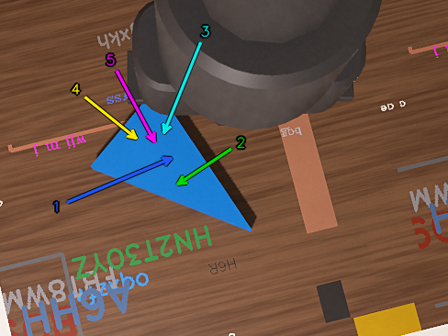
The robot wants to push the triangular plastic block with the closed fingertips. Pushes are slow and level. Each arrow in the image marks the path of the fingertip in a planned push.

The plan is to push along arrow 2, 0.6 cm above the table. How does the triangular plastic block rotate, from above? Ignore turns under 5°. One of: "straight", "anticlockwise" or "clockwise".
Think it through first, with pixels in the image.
The push goes from [230, 149] to [178, 183].
In the image, it goes mostly left.
The center of mass is at [166, 162].
The push's line passes below the center of mass.
Pushing left, below the center of mass, turns it clockwise.
Answer: clockwise
